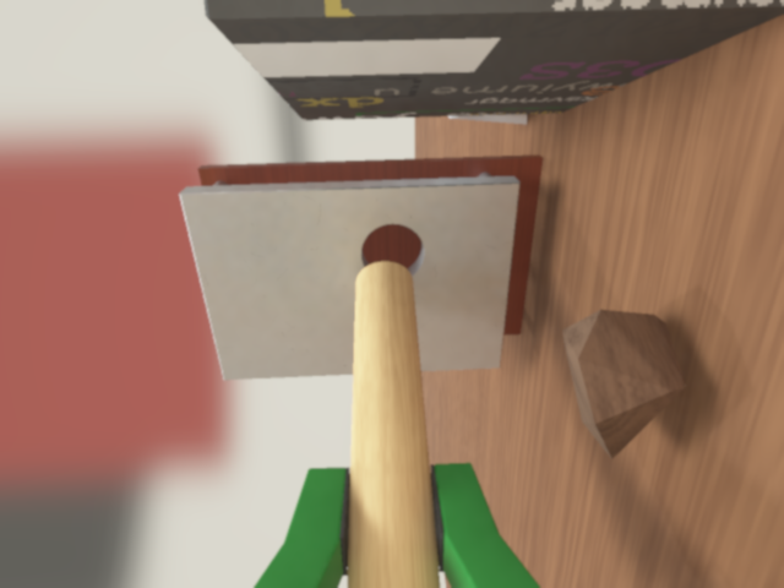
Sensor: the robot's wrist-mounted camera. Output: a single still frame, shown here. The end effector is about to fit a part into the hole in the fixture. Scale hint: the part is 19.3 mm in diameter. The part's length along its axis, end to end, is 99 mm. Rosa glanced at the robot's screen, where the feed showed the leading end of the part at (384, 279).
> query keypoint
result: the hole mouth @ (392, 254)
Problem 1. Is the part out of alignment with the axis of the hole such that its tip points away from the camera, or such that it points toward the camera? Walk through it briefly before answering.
Tip at (384, 279)
50 mm back along its center line: (388, 405)
If it were straight, that would be at (390, 366)
The difference has a component of 42.8 px away from the camera
At about 3.05 px/mm, that's 42.8 / 3.05 = 14.0 mm
Its rear end leans asin(14.0 / 50) = 16° that way, so its tip points toward the camera
Answer: toward

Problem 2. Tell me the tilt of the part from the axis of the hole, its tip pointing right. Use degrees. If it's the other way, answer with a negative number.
2

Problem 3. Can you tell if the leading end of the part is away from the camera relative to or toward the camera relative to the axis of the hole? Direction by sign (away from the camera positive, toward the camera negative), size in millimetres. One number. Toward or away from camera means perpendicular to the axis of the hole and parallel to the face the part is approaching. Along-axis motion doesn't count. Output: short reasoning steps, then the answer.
Tip at (384, 279), hole at (392, 254)
Gap along the axis ≈ 2.3 mm
Pushed straight in, it lands at (384, 276)
Its miss has a component of 21.5 px away from the camera
Scale that way ≈ 2.69 px/mm
Offset = 21.5 / 2.69 = 8.0 mm
Answer: 8.0
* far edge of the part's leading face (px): (386, 295)
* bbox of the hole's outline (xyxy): [361, 223, 424, 282]
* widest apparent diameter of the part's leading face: 45 px
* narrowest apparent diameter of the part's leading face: 33 px
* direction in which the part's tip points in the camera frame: [-0.03, -0.72, 0.69]
